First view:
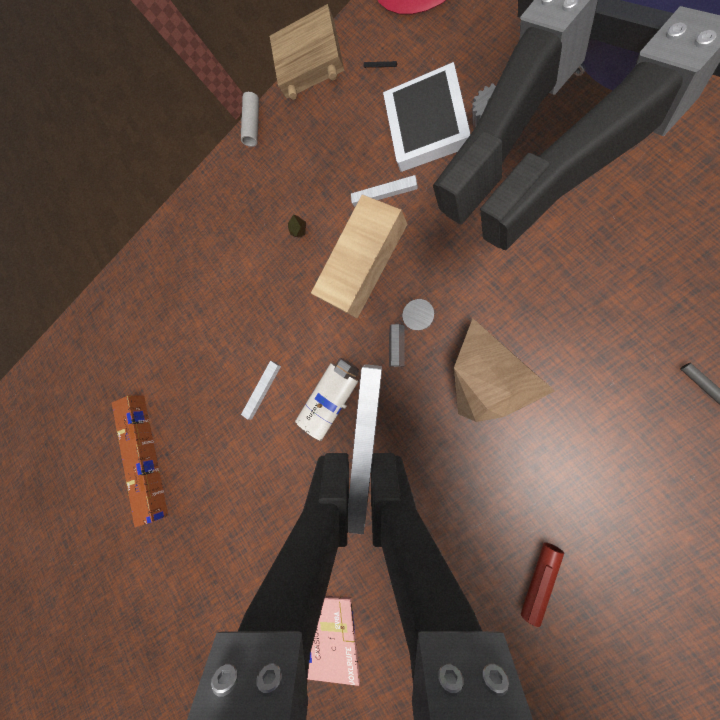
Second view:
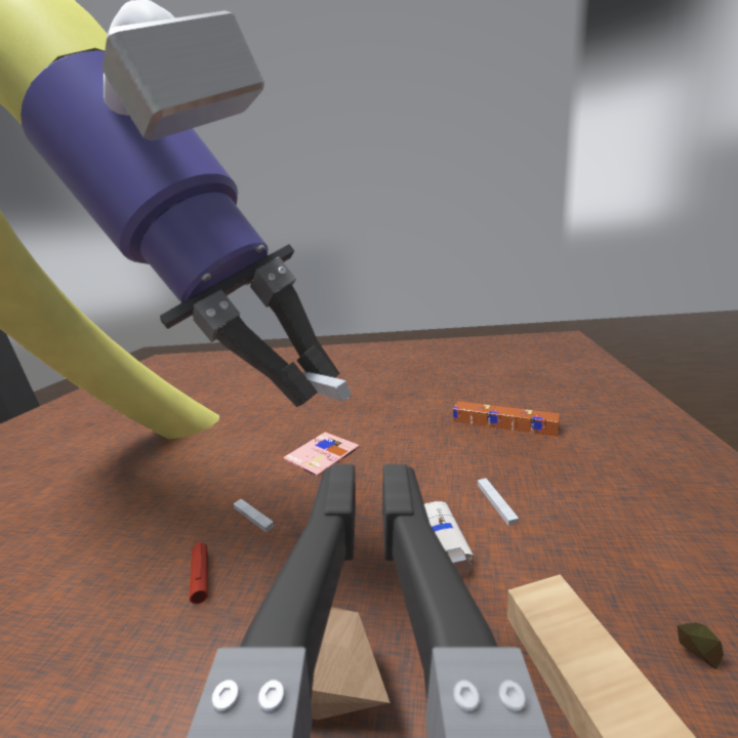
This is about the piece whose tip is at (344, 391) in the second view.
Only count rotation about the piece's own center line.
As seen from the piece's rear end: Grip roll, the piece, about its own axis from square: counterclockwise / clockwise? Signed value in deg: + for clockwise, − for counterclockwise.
-6
